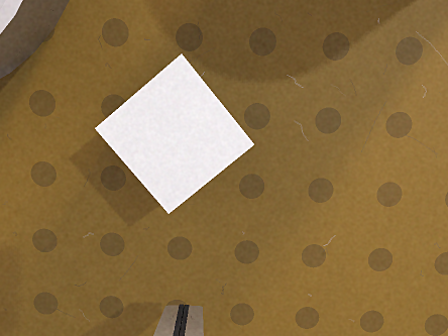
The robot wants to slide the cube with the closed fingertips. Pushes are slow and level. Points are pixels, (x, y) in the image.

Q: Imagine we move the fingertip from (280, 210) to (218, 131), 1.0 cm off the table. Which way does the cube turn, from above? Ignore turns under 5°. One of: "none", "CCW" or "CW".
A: CCW
